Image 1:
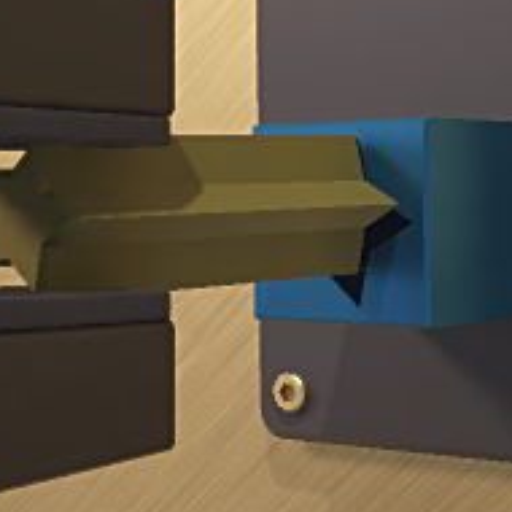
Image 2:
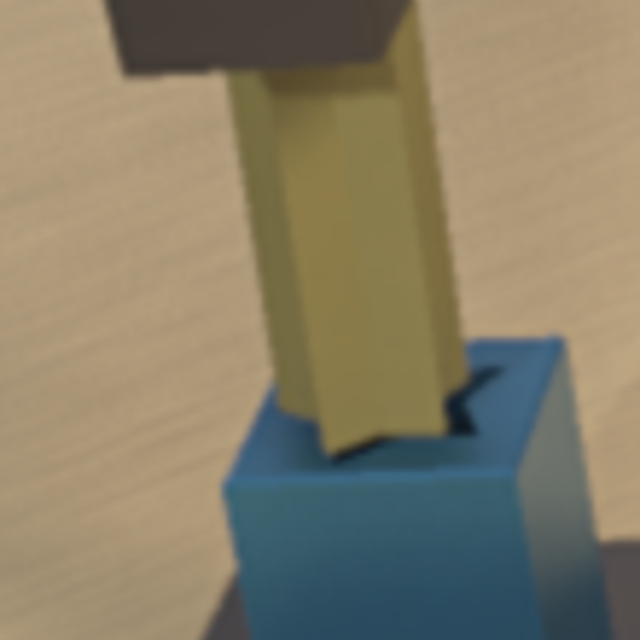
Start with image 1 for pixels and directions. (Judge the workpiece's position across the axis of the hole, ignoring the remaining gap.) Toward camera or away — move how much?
0.8 mm away from the camera.

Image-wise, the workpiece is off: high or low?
High
